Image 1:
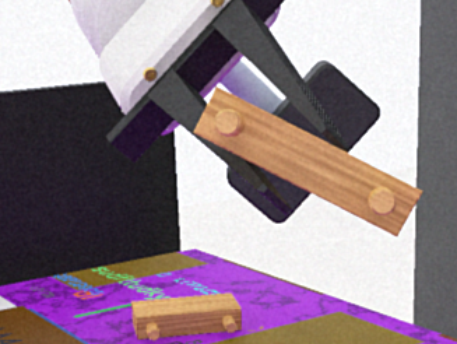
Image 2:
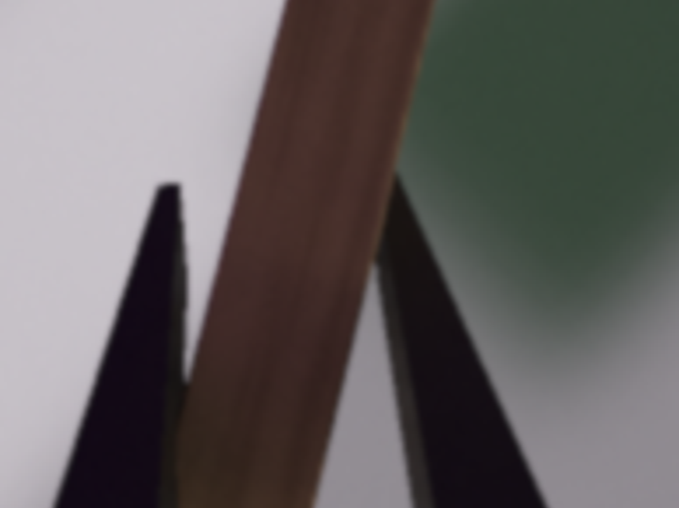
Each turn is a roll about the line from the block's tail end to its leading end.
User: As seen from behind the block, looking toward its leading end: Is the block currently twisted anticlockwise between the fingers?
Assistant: no

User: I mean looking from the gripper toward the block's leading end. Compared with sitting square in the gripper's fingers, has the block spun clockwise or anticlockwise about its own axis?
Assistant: clockwise

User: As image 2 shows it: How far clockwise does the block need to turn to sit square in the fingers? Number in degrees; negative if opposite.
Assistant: -17
